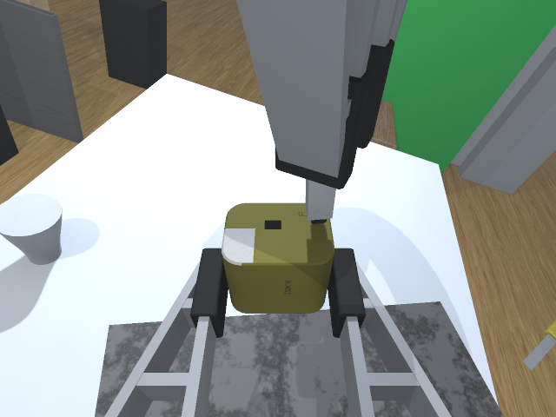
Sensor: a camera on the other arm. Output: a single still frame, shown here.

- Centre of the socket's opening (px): [272, 224]
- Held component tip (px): [317, 220]
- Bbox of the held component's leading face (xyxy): [312, 217, 323, 224]
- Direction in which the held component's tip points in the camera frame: [0.05, 0.61, 0.79]
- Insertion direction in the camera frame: [0.00, 0.71, 0.70]
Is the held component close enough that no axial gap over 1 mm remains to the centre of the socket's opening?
Yes
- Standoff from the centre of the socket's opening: 0.4 mm
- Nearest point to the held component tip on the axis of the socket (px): [272, 223]
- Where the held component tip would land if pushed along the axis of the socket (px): [317, 221]
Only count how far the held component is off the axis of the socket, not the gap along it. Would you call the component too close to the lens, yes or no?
No
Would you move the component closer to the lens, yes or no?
Yes
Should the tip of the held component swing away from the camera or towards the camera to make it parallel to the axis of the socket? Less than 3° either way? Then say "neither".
Towards
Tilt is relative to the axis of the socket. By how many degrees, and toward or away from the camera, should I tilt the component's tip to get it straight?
7 degrees, toward the camera.
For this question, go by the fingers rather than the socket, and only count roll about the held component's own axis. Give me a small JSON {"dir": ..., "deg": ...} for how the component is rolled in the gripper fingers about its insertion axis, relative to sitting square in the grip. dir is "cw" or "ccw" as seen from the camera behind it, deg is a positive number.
{"dir": "ccw", "deg": 31}
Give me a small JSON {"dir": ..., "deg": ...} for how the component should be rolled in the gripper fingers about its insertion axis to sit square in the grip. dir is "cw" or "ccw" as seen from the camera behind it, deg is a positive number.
{"dir": "cw", "deg": 31}
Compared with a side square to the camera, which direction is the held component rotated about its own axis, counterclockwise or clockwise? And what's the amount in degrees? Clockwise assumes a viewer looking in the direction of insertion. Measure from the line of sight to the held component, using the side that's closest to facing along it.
11° counterclockwise
